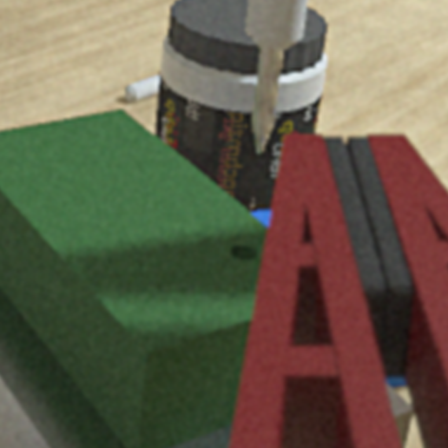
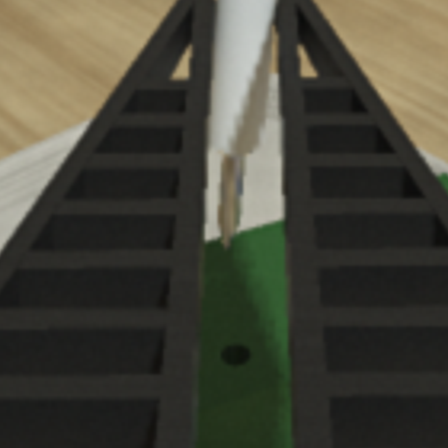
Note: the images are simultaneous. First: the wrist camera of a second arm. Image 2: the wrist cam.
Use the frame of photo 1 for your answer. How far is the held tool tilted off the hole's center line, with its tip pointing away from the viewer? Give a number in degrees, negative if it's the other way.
-4
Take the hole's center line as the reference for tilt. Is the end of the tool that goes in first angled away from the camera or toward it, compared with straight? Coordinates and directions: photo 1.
toward
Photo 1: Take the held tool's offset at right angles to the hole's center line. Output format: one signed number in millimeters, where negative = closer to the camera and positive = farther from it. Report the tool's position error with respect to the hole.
-1.4
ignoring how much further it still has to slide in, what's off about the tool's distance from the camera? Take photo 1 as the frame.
it's too close
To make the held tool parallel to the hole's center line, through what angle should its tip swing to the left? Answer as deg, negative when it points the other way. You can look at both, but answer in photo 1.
1
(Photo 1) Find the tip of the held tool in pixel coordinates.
(259, 152)
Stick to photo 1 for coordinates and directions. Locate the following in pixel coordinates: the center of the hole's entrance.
(244, 252)
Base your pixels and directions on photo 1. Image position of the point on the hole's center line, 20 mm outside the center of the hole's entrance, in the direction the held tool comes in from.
(258, 146)
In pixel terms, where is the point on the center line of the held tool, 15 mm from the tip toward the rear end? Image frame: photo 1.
(270, 63)
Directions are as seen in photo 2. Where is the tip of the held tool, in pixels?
(226, 249)
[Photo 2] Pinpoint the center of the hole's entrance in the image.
(235, 354)
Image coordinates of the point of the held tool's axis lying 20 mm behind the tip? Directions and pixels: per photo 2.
(235, 137)
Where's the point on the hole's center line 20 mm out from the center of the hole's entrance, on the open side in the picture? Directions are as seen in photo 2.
(235, 248)
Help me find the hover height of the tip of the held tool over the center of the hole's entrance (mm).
19.8
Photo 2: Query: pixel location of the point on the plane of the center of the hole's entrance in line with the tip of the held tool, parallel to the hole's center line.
(226, 354)
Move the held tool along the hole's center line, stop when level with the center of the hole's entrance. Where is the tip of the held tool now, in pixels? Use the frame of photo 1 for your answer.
(245, 257)
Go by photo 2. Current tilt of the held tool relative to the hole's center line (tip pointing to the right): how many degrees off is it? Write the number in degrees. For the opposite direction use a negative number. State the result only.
-4
